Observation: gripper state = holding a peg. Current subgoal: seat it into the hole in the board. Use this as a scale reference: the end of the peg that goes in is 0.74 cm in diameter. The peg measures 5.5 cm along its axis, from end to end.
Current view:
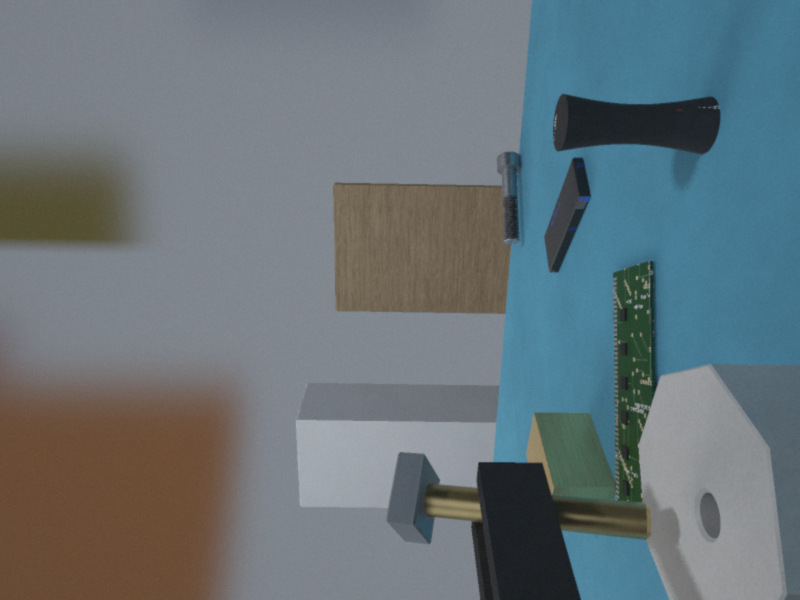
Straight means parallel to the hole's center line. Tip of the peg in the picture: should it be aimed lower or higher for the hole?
higher
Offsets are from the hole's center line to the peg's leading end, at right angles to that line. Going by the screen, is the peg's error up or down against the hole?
The error is down on the screen.
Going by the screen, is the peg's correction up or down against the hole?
The correction is up on the screen.
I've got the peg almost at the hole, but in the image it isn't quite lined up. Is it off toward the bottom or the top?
bottom
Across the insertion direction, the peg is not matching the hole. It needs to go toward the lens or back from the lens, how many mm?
Toward the lens, 12.9 mm.
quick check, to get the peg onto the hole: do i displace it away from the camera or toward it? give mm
toward the camera, 12.9 mm
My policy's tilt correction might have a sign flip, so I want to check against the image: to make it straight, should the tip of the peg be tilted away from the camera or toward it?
The tip should be tilted away from the camera.
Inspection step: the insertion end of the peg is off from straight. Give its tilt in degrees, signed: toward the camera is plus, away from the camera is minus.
18°
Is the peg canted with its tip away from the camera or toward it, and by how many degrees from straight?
Tip toward the camera, 18°
